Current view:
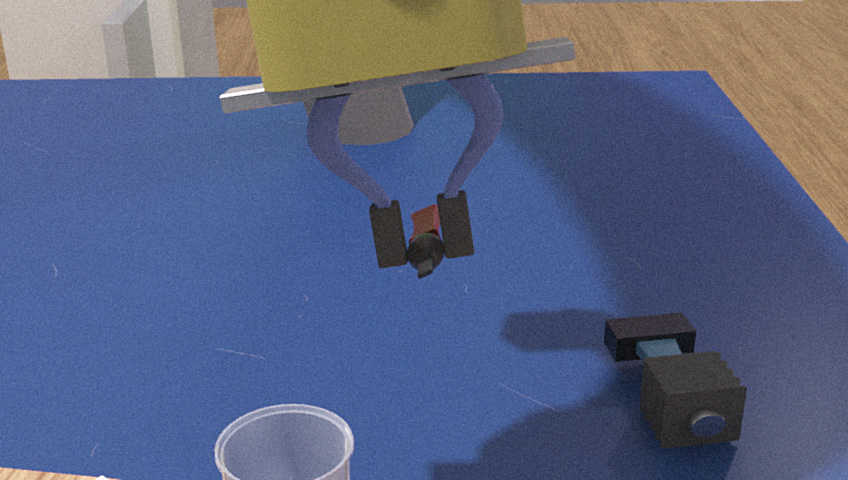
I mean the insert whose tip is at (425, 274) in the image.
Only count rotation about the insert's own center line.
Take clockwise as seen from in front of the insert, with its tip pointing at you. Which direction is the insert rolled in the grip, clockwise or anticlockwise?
Anticlockwise
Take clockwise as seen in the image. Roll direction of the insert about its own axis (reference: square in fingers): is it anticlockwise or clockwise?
Anticlockwise
